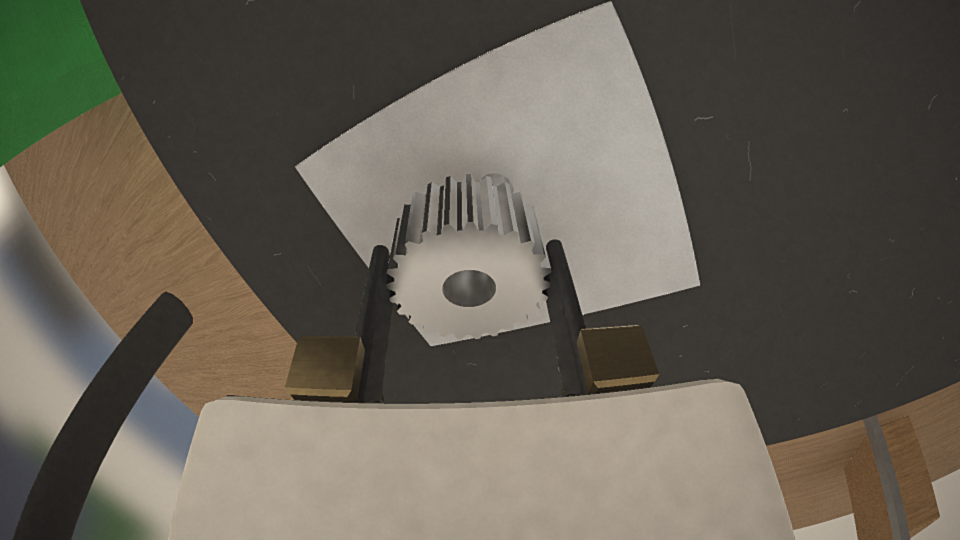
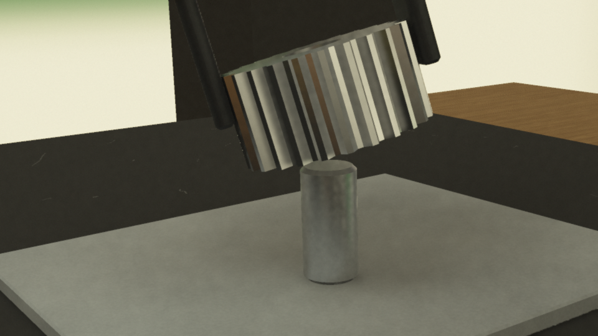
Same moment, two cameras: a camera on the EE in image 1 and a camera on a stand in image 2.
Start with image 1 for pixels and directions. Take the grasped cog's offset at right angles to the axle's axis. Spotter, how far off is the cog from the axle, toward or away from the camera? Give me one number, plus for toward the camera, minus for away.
-1.1 mm

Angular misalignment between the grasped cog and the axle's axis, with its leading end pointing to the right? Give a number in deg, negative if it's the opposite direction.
-15

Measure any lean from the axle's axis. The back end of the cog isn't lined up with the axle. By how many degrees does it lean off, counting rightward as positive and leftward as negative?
+15°
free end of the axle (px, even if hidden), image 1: (480, 227)
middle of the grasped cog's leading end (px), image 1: (467, 237)
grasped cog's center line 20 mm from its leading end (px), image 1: (468, 281)
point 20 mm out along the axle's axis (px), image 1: (466, 264)
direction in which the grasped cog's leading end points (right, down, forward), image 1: [-0.04, -0.69, 0.72]
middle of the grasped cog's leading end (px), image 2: (339, 139)
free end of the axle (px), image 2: (328, 165)
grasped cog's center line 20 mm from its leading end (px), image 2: (315, 59)
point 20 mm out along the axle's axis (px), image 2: (326, 83)
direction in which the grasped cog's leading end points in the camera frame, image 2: [0.29, 0.94, 0.17]
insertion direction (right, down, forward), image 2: [0.03, 0.97, 0.23]
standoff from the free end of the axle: 6.3 mm
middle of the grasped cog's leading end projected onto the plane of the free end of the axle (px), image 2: (340, 164)
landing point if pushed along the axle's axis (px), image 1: (471, 226)

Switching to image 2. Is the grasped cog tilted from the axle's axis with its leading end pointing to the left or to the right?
right

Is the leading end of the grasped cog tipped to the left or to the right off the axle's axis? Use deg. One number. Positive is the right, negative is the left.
15

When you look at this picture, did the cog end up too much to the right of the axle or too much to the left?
right
